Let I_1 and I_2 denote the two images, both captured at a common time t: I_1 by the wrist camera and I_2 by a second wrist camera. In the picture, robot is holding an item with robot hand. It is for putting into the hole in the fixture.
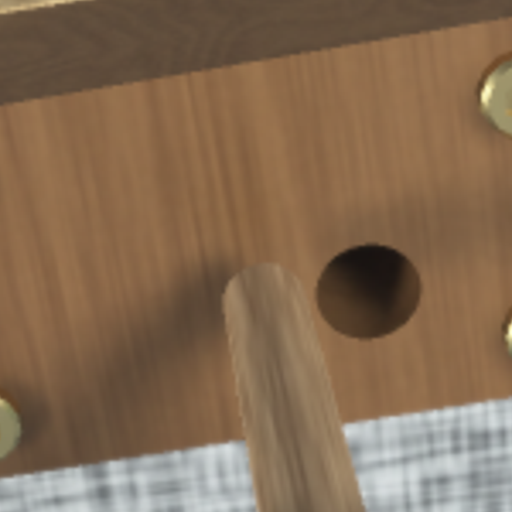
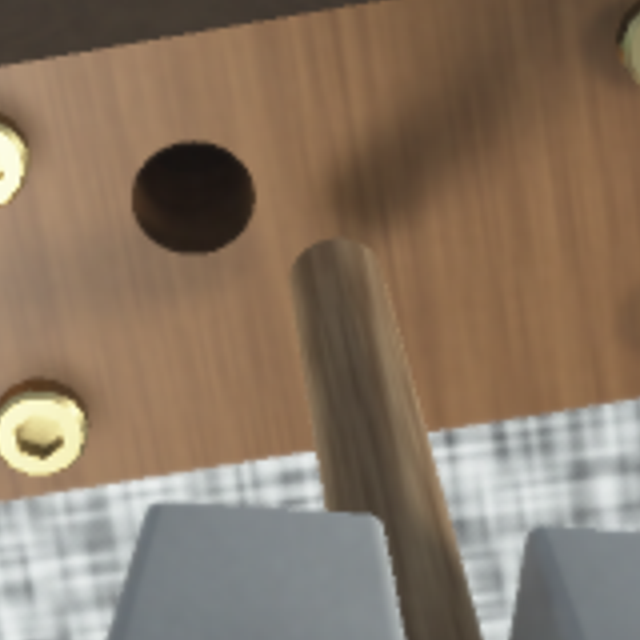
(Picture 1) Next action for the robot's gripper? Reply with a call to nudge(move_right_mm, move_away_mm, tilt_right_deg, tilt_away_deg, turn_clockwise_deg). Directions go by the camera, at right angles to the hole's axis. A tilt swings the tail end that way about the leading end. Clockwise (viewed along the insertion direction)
nudge(7.2, 4.9, 0, 1, 0)
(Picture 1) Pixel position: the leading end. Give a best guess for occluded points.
(264, 301)
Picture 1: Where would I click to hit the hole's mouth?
(368, 292)
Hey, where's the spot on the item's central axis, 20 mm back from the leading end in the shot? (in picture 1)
(299, 461)
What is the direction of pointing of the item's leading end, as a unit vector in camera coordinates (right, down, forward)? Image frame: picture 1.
[0.00, -0.31, 0.95]
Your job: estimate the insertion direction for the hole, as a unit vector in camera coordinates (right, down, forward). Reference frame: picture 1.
[0.00, -0.32, 0.95]
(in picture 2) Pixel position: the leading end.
(336, 281)
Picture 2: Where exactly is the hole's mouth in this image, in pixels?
(193, 198)
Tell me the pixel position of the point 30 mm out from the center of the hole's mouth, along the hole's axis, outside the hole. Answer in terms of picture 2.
(209, 471)
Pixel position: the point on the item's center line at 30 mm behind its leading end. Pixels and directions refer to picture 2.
(408, 611)
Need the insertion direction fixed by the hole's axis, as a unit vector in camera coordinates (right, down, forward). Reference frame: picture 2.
[-0.01, -0.30, 0.96]
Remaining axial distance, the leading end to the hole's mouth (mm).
6 mm
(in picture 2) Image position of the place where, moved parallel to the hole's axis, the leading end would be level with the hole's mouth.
(326, 235)
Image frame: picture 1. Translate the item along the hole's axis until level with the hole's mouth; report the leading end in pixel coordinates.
(255, 261)
